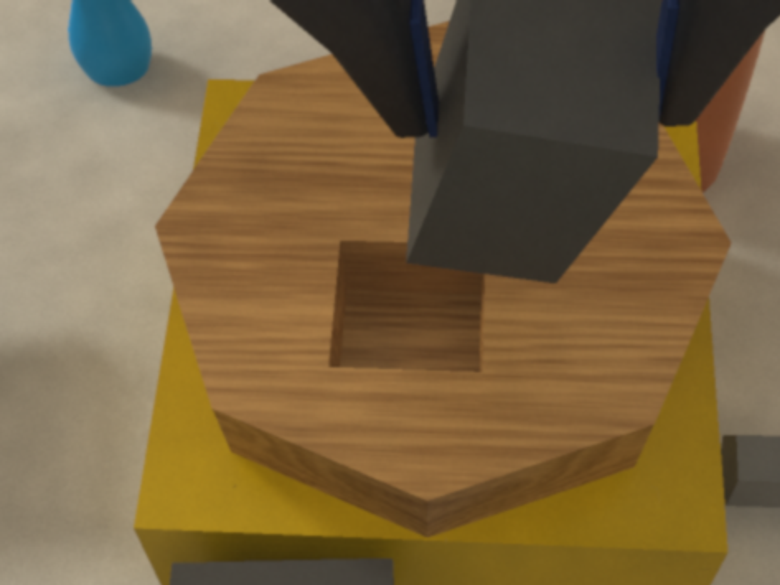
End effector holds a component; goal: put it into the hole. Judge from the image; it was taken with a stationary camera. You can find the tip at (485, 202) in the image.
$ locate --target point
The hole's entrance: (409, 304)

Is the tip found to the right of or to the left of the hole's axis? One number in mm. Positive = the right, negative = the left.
15

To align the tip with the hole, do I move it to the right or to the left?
left

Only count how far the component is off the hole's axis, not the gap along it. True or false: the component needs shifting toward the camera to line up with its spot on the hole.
True

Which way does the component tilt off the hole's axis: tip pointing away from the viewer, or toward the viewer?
away

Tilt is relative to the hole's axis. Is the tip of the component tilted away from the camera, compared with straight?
Yes

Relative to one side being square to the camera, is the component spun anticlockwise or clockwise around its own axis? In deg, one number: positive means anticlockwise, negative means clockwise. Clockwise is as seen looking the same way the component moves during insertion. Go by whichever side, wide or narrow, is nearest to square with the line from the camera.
23

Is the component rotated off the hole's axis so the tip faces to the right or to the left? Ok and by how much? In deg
left, 12°

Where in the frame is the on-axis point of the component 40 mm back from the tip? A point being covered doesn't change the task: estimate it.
(550, 80)

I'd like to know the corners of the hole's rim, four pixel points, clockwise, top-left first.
(340, 240), (485, 244), (482, 372), (328, 367)

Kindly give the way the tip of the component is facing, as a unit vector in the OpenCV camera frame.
[-0.17, 0.18, 0.97]

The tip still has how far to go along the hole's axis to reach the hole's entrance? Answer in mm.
24 mm

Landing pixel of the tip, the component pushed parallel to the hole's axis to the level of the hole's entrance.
(479, 276)

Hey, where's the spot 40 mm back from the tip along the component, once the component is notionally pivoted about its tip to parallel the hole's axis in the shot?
(499, 35)
